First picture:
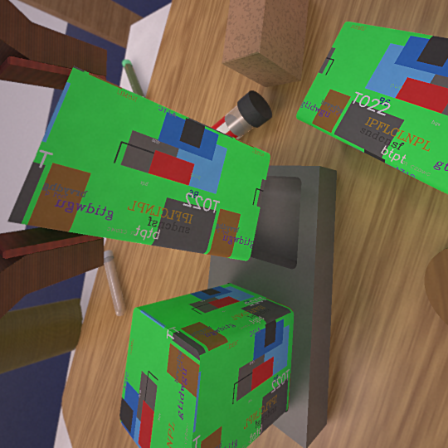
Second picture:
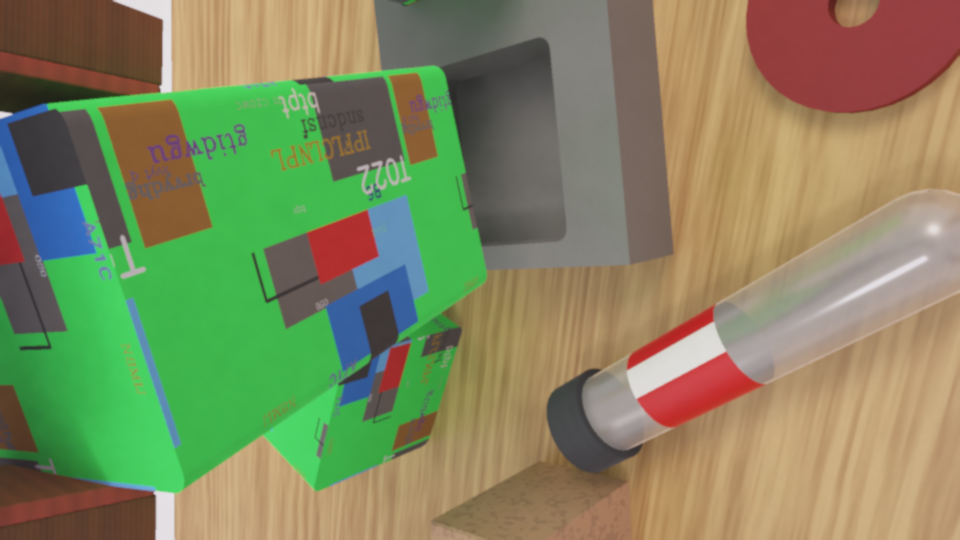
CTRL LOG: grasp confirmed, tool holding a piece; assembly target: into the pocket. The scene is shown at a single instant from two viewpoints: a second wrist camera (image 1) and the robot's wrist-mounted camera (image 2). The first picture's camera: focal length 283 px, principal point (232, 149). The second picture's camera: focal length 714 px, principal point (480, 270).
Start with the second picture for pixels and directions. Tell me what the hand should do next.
Swing the piece's rear end 9° up in the image and 13° away from the camera, pivoting on its leading end. Shift the piece 8.2 mm up in the image and 2.7 mm towards the camera. Then push it straight in.

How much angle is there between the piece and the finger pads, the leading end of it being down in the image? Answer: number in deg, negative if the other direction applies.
-18
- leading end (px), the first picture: (229, 201)
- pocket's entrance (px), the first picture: (262, 216)
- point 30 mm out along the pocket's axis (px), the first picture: (224, 217)
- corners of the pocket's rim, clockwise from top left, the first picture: (235, 174), (301, 177), (296, 270), (228, 250)
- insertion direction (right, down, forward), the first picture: [0.68, 0.17, 0.72]
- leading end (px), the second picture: (376, 192)
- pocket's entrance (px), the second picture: (481, 152)
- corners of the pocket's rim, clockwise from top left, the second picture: (406, 77), (548, 34), (568, 241), (425, 250)
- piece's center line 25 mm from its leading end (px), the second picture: (298, 219)
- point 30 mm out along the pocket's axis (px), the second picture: (388, 152)
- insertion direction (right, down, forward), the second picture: [0.65, -0.12, 0.75]
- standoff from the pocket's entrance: 31.3 mm
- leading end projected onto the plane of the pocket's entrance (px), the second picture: (473, 186)
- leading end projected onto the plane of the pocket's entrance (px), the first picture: (268, 202)

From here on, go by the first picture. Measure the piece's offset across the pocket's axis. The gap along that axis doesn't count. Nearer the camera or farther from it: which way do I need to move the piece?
Farther from it.

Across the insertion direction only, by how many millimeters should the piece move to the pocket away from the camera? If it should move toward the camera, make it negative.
+4.2 mm
